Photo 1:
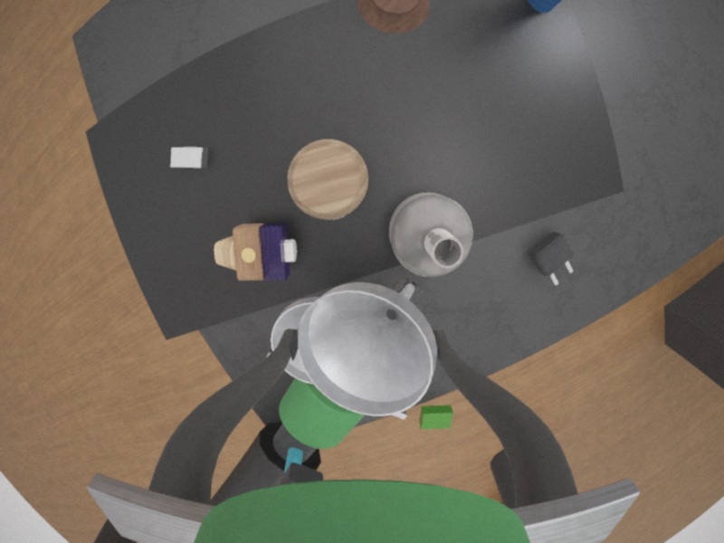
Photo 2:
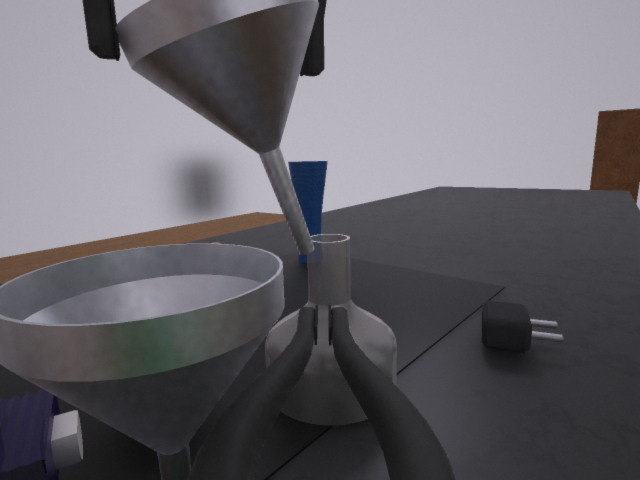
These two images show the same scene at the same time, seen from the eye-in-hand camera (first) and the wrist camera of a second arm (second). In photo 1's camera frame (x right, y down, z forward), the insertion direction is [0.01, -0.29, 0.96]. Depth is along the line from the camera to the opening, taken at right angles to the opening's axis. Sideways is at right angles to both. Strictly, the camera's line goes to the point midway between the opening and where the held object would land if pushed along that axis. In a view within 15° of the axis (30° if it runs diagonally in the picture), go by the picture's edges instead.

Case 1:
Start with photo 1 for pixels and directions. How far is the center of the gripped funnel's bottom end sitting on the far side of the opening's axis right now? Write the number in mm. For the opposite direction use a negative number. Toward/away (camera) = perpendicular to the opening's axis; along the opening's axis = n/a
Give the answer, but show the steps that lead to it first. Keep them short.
Photo 1: tip at (409, 288), opening at (447, 252)
Photo 2: tip at (306, 250), opening at (328, 238)
Let g be the gap along the axis, d the offset away from photo 1's camera, and s the offset to the right in photo 1
s ≈ -32.8 mm
In photo 1 it looks 0.1 mm out along the axis: 0.33 g + 0.92 d + 0.21 s = 0.1
In photo 2 it looks -5.0 mm out along the axis: 0.98 g - 0.09 d + 0.18 s = -5.0
Solving: g = 1.6 mm, d = 7.0 mm
Answer: 7.0
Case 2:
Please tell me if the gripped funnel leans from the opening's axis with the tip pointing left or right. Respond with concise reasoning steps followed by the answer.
Tip at (409, 288)
50 mm back along its center line: (387, 320)
If it were straight, that would be at (421, 321)
The difference has a component of 29.2 px left
At about 1.93 px/mm, that's 29.2 / 1.93 = 15.1 mm
Its tail end leans asin(15.1 / 50) = 18° that way, so its tip points right
Answer: Right
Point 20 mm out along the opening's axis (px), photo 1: (455, 260)
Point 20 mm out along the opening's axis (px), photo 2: (327, 196)
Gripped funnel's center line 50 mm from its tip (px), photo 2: (260, 127)
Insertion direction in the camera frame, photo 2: [0.02, 0.98, 0.21]
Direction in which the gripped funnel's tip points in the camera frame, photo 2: [0.31, 0.87, 0.38]
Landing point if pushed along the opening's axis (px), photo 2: (307, 254)
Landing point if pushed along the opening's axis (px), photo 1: (409, 287)
